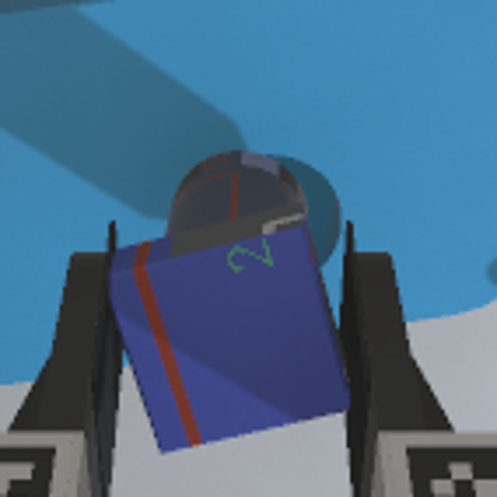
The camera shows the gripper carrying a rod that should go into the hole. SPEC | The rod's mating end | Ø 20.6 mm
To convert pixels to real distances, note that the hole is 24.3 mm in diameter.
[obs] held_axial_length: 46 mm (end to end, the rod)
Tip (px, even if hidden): (239, 211)
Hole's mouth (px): (265, 225)
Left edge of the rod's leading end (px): (185, 221)
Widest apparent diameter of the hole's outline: 155 px
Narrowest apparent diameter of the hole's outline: 136 px
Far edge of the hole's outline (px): (277, 290)
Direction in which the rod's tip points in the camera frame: [0.03, -0.32, 0.95]
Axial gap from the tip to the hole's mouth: 3.6 mm
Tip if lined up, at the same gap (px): (267, 236)
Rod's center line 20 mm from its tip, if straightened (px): (251, 278)
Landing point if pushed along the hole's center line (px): (237, 201)
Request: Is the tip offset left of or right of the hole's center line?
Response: Left
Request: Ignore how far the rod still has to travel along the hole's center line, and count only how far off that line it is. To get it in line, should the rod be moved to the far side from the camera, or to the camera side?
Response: To the far side from the camera, 5.1 mm.
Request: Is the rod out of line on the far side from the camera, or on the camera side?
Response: On the camera side, 5.1 mm.
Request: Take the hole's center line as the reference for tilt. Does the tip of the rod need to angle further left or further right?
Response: Further left
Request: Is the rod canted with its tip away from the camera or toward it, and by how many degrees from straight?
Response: Tip away from the camera, 8°
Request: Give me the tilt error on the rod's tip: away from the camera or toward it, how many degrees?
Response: Away from the camera, 8°
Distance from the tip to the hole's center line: 6.1 mm
